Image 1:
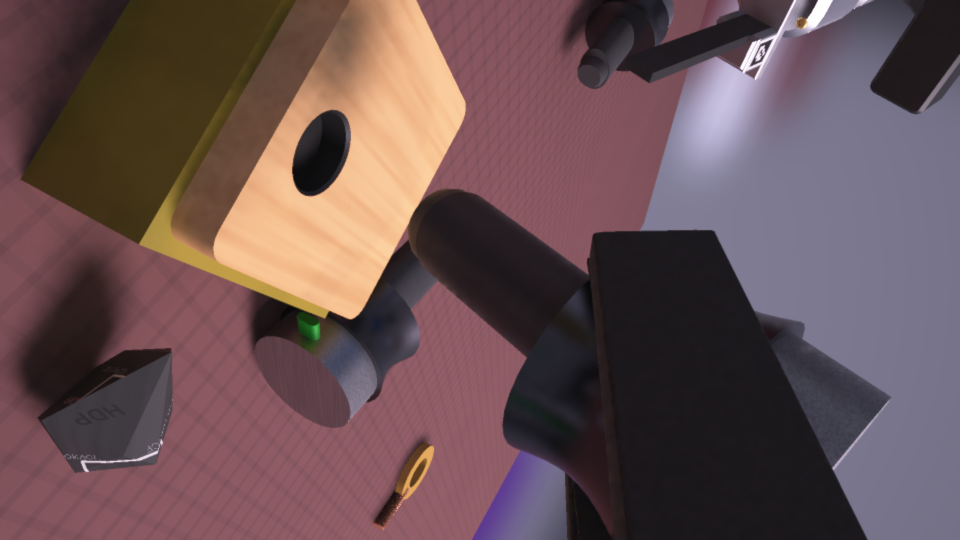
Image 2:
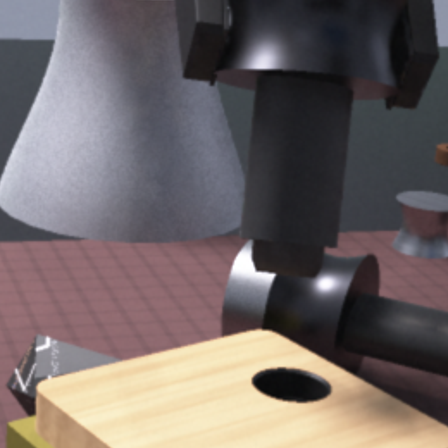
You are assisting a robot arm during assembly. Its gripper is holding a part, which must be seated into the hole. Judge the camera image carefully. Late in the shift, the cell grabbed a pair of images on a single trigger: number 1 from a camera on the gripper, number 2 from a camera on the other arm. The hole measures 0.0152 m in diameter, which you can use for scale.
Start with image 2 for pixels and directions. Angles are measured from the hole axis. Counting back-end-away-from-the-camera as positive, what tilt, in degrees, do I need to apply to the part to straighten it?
-19 degrees

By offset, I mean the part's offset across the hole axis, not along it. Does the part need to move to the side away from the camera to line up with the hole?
Yes

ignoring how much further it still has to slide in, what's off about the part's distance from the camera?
it's too close

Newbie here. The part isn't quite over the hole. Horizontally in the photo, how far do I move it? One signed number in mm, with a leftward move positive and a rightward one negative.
-3.6 mm
